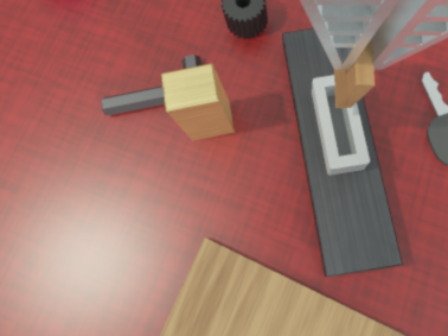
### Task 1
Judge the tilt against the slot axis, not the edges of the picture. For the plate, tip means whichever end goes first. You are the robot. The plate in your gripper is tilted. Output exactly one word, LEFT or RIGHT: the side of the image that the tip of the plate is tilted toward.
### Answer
LEFT
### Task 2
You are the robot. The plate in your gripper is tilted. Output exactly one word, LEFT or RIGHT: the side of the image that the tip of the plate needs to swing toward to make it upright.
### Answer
RIGHT
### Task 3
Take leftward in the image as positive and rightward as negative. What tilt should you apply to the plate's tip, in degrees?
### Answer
-7°
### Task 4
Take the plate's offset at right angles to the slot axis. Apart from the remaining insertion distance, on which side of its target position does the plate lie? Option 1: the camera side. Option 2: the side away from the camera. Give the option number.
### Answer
2
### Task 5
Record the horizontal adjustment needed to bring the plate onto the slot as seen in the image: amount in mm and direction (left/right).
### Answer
4 mm right
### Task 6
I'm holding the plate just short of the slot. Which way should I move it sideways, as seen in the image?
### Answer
Right.
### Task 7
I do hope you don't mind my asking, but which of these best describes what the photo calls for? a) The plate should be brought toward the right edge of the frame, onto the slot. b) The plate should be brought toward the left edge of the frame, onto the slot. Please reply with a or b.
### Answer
a
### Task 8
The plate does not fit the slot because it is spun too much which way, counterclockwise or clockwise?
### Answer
clockwise
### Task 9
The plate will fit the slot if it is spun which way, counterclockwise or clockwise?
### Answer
counterclockwise
